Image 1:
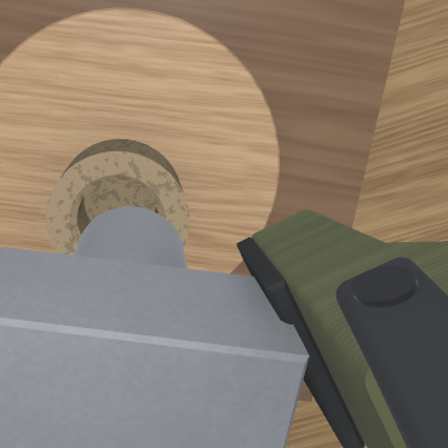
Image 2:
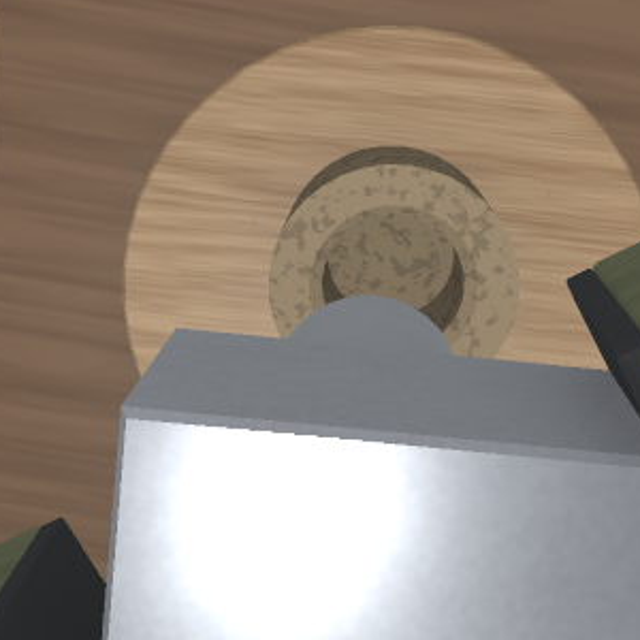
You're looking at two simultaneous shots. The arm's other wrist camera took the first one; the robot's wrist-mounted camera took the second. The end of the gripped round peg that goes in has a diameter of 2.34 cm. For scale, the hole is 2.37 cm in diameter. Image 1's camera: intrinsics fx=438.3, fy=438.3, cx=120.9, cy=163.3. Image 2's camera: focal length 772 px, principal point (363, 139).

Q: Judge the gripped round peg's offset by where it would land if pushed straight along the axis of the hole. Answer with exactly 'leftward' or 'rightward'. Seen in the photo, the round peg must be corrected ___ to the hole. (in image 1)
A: leftward
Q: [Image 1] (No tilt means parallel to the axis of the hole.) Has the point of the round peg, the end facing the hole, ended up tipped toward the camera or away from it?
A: Toward the camera
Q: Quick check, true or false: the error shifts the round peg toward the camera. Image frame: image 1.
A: True
